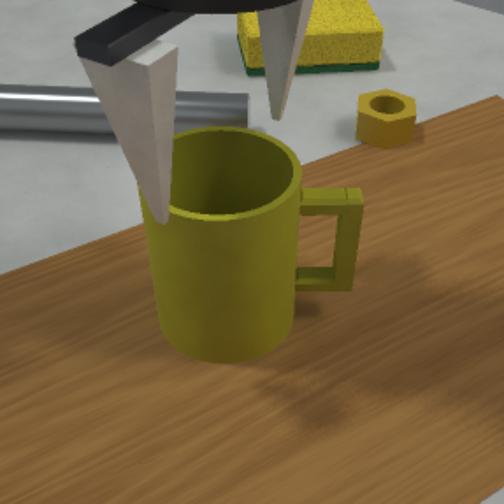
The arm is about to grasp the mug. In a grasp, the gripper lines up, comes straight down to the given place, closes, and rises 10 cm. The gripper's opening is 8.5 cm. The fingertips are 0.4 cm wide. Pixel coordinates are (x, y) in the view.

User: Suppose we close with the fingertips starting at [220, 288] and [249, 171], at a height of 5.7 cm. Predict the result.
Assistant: It's held firmly, and lifts cleanly.
